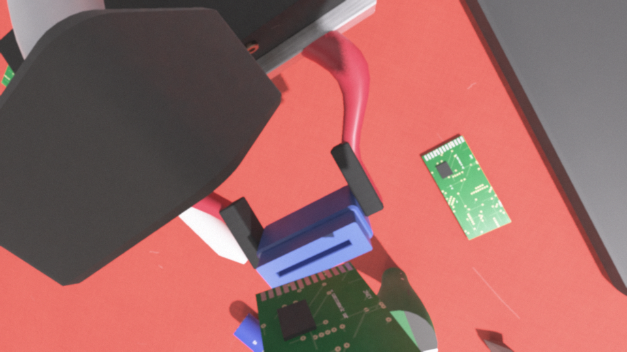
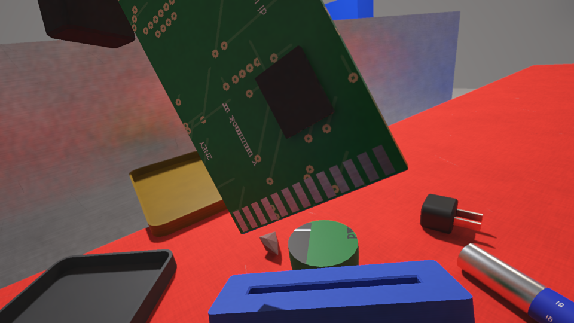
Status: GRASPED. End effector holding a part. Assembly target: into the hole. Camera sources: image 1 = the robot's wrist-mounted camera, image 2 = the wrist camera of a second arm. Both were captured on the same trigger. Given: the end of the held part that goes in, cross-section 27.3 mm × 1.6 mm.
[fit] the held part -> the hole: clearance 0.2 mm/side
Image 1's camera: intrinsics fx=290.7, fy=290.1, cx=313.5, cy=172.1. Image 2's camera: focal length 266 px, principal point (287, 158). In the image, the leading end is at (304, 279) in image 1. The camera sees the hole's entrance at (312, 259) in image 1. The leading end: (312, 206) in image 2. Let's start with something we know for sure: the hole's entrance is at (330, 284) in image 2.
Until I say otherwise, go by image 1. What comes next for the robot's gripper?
Swing the part's back end 16.9° left and 12.0° away from the camera, pivoting on its leading end. Roll it 21.1° counterclockwise, as seen from its back end. Shift the part 0.2 cm right and 0.5 cm away from the camera. Then guide it straight in.
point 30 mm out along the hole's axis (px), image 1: (309, 346)
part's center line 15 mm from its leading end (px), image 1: (321, 315)
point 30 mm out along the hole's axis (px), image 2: (308, 101)
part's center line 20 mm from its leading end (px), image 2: (246, 80)
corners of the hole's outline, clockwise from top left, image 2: (250, 286), (416, 275), (421, 281), (247, 293)
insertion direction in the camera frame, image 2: [0.12, 0.99, 0.04]
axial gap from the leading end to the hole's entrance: 1.5 cm
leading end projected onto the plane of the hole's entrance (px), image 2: (324, 305)
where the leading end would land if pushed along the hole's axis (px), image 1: (307, 245)
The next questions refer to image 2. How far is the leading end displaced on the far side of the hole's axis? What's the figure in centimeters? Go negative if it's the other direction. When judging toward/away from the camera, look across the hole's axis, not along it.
-0.6
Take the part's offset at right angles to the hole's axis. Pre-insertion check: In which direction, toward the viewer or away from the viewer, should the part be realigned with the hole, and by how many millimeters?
Away from the viewer, 6 mm
